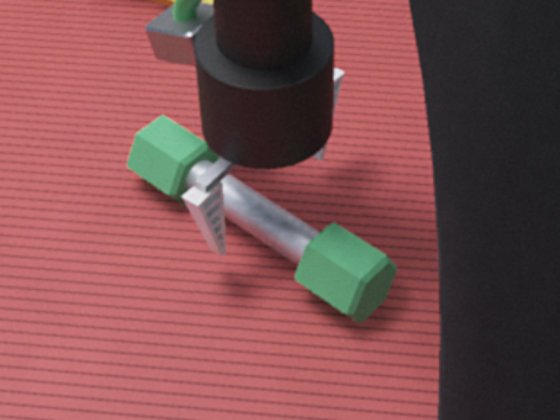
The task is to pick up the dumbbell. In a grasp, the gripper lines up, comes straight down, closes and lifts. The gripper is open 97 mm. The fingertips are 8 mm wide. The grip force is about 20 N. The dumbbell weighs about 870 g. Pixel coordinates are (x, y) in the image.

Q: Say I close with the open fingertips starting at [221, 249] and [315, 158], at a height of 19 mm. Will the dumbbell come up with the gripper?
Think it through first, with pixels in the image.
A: Way in: clear.
The fingers overlap it by 13 mm from their tips.
Width at the pads: 23 mm
Once gripped, the pads press on it head-on.
Weight: about 870 g
Center of mass: [256, 214], 0 mm horizontally from the middle of where it's gripped
The pads can hold that.
Answer: Yes.
